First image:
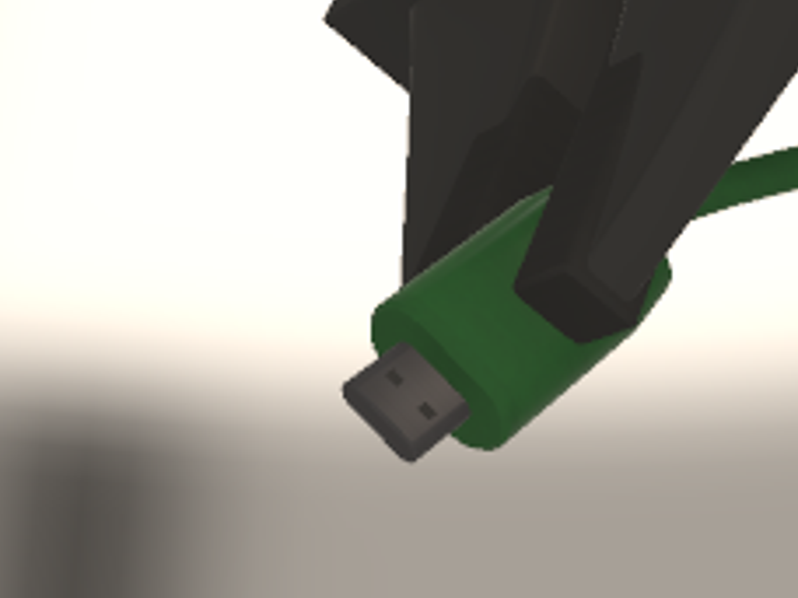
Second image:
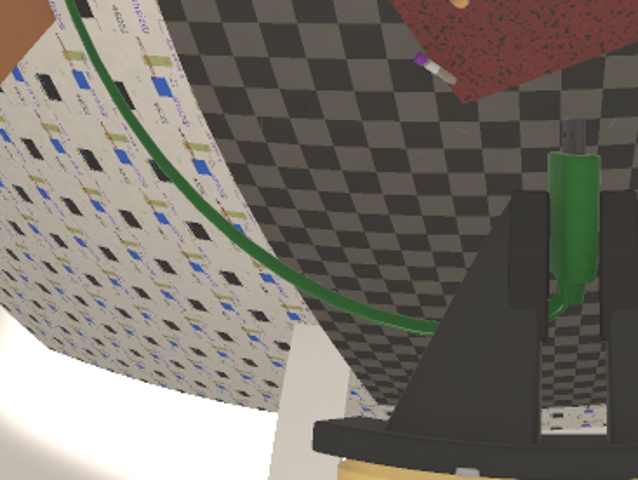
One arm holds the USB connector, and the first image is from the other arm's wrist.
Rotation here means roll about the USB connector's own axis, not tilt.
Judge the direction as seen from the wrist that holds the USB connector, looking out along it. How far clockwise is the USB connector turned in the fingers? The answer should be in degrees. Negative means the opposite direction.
22
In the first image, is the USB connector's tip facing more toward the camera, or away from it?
Toward
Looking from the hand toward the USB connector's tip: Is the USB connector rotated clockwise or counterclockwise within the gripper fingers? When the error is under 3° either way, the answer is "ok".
Clockwise
